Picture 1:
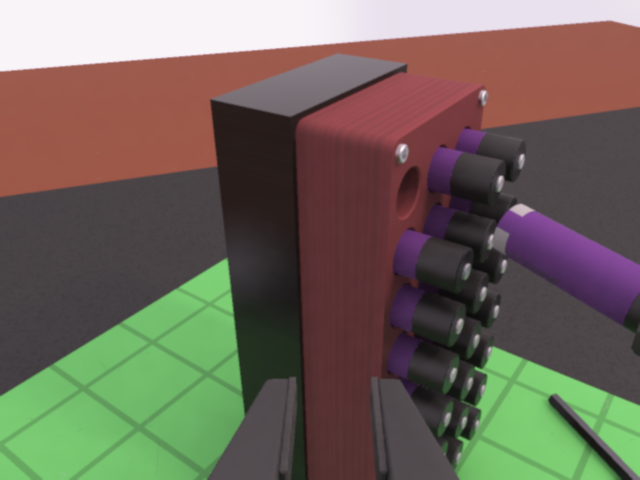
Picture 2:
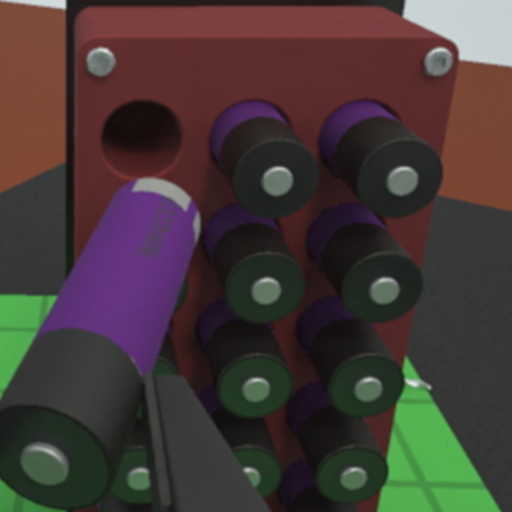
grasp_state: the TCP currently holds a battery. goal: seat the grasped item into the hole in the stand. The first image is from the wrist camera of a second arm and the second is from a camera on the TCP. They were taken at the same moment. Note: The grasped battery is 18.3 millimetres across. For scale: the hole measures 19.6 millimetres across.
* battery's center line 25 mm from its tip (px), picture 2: (122, 289)
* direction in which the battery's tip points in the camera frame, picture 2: [0.30, -0.43, 0.85]
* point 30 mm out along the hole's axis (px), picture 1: (484, 212)
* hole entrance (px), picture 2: (141, 141)
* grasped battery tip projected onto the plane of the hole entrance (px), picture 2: (137, 151)
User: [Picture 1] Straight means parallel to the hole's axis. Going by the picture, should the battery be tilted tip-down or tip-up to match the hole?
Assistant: tip-down
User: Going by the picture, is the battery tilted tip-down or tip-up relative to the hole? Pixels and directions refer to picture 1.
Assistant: tip-up
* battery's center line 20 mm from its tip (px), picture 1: (558, 255)
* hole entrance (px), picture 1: (409, 193)
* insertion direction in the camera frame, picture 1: [-0.84, -0.27, 0.48]
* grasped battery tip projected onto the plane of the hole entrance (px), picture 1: (407, 199)
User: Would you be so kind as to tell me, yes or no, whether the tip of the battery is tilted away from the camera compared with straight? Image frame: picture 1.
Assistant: Yes
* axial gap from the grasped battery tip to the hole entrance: 39.4 mm
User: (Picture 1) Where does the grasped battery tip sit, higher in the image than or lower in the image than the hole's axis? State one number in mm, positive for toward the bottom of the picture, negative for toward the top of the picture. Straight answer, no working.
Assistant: 2.7
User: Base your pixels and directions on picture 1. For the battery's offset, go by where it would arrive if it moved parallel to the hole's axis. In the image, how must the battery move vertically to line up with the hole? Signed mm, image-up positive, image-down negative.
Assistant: +2.7 mm
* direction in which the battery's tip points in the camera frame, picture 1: [-0.62, -0.46, 0.63]
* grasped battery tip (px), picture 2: (154, 219)
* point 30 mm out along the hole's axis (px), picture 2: (154, 188)
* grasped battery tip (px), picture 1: (508, 227)
